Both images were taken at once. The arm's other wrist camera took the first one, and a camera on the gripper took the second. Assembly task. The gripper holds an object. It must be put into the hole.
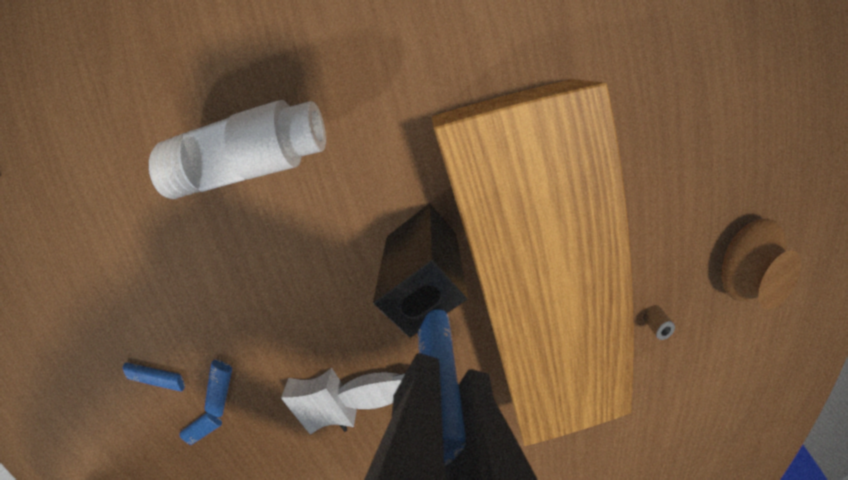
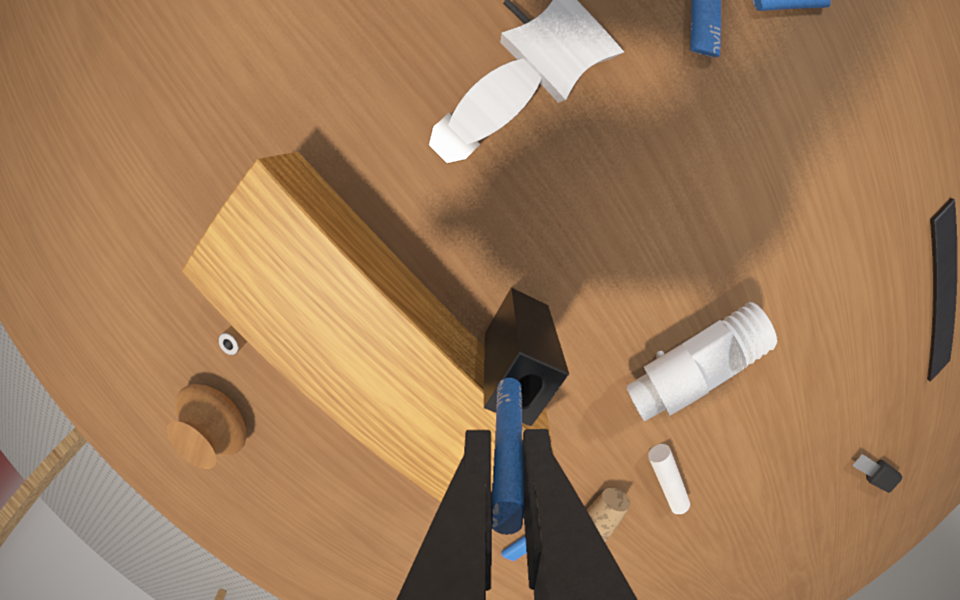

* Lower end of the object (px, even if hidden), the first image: [433, 325]
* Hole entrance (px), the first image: [420, 302]
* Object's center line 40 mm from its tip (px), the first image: [443, 446]
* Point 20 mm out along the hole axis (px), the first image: [419, 347]
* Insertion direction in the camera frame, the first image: [0.00, -0.40, 0.91]
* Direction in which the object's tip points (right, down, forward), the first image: [-0.03, -0.44, 0.90]
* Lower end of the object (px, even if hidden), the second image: [509, 395]
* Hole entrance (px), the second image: [525, 392]
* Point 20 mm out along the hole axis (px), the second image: [531, 440]
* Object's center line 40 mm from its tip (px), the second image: [507, 511]
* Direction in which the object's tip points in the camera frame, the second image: [0.05, -0.38, 0.92]
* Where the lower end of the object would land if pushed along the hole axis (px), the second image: [508, 385]
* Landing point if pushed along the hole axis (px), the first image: [432, 315]
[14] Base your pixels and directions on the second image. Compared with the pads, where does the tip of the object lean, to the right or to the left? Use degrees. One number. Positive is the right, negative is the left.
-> 2.7
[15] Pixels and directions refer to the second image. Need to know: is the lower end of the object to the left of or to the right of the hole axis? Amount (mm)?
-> Left, 5 mm
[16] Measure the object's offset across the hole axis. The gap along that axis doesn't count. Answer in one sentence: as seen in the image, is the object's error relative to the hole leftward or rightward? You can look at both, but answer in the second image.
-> Its error is leftward.
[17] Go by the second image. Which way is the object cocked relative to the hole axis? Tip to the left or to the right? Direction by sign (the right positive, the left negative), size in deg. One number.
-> 2.5
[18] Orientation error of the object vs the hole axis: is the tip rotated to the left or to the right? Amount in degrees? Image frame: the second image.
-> Right, 2.5°
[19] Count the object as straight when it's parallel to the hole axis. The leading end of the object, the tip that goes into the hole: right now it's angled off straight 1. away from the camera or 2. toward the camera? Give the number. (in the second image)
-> 1
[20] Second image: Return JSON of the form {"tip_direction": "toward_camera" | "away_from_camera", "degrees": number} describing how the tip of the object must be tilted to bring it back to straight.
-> {"tip_direction": "toward_camera", "degrees": 1.6}
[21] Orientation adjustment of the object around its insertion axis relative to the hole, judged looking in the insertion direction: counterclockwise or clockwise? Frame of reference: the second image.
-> clockwise
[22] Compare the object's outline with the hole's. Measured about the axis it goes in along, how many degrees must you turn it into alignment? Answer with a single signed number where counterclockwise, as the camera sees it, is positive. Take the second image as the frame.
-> -27.2 degrees
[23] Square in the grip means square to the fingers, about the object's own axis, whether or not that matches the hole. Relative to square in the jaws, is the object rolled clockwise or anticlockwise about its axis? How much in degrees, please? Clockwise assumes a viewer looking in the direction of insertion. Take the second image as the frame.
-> 0.0°
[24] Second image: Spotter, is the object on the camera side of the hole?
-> Yes
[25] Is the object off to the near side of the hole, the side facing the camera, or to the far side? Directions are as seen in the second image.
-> near
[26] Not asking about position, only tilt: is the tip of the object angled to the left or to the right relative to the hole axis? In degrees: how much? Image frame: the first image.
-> Left, 2.0°
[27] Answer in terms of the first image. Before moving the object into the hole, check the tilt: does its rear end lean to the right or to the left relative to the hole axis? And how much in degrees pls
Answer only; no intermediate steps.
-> Right, 2.0°
